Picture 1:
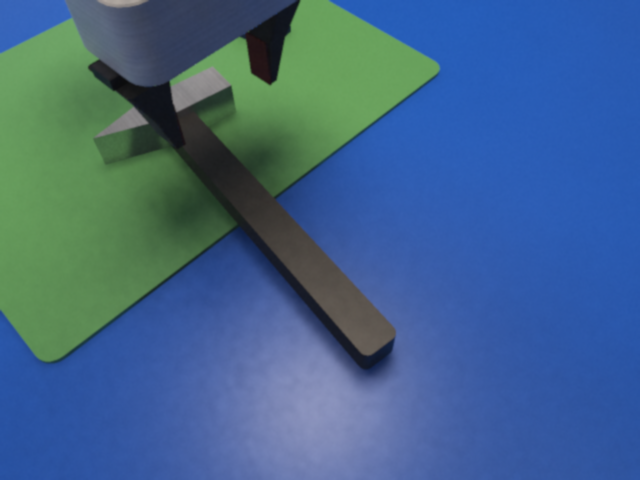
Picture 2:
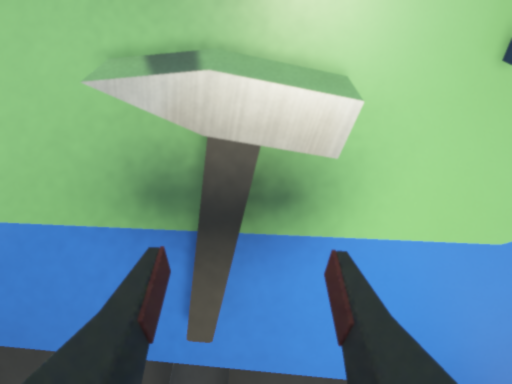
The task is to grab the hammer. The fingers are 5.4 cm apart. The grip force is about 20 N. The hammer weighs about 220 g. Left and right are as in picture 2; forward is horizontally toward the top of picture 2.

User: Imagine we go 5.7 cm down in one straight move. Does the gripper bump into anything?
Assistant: Yes
